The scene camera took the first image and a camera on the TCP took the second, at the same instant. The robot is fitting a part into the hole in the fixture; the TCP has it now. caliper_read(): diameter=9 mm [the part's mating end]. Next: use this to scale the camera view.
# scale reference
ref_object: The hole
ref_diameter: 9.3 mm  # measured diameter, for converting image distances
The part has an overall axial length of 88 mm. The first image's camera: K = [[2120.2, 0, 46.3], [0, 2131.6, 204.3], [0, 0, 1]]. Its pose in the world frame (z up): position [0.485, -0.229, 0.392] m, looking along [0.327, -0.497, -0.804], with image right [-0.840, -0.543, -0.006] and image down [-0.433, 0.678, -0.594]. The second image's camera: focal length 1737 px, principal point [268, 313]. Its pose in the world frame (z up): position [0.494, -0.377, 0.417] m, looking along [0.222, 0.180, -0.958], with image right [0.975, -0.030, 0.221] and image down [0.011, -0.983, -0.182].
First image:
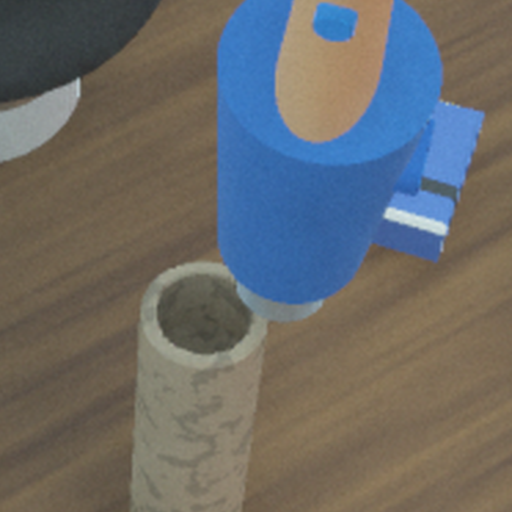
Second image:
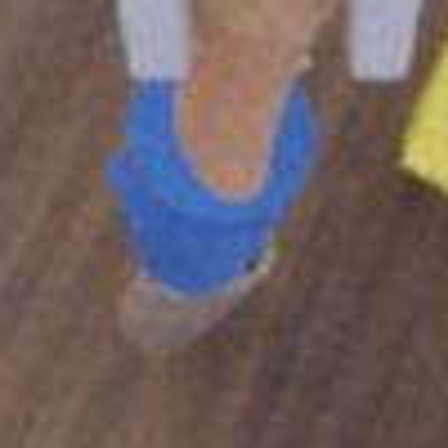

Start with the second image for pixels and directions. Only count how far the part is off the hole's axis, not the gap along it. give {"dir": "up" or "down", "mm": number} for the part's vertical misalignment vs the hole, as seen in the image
{"dir": "down", "mm": 4.0}

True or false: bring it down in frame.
False

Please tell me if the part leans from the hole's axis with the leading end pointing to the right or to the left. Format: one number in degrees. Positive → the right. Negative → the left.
5

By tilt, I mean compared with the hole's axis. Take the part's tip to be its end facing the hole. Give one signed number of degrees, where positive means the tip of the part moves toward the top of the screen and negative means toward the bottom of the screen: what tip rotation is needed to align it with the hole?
6

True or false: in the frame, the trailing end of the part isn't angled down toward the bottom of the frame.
True
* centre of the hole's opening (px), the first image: [204, 312]
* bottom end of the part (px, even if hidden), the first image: [281, 280]
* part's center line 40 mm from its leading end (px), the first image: [332, 52]
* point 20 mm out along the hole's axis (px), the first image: [216, 187]
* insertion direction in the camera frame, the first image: [0.01, 0.59, 0.80]
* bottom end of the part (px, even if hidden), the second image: [185, 262]
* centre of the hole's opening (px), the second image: [226, 241]
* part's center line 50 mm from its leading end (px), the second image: [236, 77]
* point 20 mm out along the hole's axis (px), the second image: [262, 199]
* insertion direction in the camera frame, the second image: [-0.22, 0.18, 0.96]
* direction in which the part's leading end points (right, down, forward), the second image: [-0.13, 0.29, 0.95]
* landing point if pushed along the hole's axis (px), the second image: [177, 272]
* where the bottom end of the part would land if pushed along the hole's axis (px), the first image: [277, 311]
